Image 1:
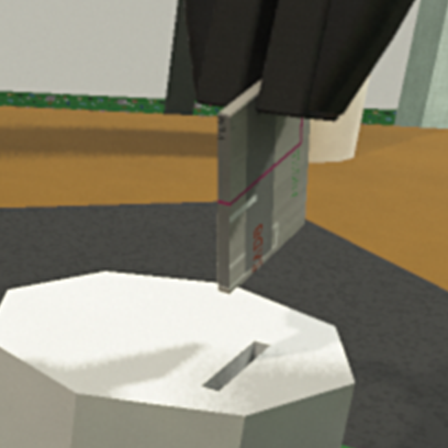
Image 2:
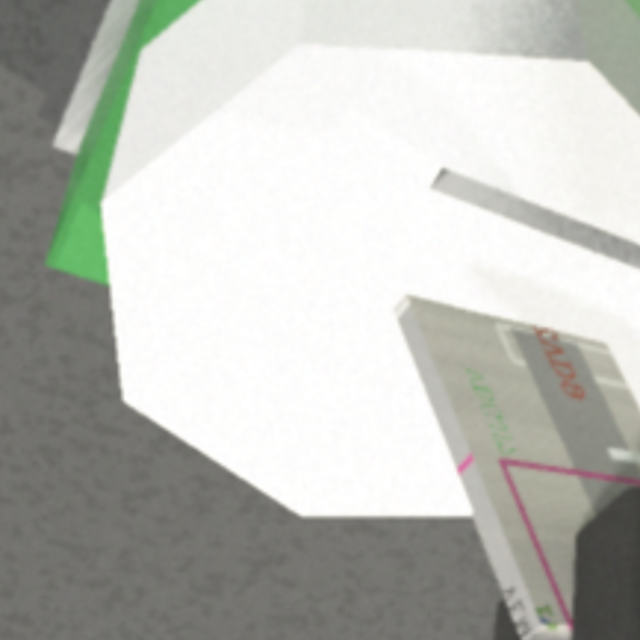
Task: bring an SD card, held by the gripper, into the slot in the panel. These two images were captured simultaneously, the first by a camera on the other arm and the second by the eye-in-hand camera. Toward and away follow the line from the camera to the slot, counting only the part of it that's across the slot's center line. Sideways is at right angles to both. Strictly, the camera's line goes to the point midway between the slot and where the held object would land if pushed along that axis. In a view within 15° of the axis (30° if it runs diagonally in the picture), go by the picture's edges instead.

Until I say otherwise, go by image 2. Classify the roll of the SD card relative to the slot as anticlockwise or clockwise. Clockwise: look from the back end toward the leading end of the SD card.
Clockwise
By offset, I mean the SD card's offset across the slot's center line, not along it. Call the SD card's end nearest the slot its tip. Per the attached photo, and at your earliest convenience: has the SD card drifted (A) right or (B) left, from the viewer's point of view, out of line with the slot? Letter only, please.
B
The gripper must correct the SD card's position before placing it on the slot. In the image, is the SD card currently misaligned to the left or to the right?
To the left
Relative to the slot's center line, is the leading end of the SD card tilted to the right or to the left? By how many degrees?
Left, 15 deg
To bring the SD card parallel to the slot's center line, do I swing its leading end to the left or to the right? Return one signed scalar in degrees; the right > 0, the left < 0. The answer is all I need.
+15
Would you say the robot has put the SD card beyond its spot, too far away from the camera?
No
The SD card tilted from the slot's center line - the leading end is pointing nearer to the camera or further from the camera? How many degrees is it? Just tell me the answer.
Nearer, 12 deg
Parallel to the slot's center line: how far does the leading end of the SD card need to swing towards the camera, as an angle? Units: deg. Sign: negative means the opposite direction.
-12
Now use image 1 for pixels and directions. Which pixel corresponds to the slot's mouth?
[237, 364]
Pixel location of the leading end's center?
[262, 257]
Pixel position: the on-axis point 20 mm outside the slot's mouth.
[256, 252]
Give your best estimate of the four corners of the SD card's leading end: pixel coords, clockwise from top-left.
[217, 292], [293, 221], [304, 224], [229, 295]
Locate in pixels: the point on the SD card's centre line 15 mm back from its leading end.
[264, 179]
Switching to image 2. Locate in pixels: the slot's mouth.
[548, 222]
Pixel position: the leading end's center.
[505, 325]
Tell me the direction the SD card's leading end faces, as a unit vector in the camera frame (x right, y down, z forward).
[-0.39, -0.72, 0.57]
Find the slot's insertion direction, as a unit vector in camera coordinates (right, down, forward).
[-0.13, -0.64, 0.76]
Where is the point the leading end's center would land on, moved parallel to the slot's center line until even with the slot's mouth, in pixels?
[493, 206]
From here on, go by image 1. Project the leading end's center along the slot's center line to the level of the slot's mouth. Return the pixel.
[246, 353]
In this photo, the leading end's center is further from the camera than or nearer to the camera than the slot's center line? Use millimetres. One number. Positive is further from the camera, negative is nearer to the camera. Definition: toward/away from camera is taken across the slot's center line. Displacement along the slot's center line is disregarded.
+5.7
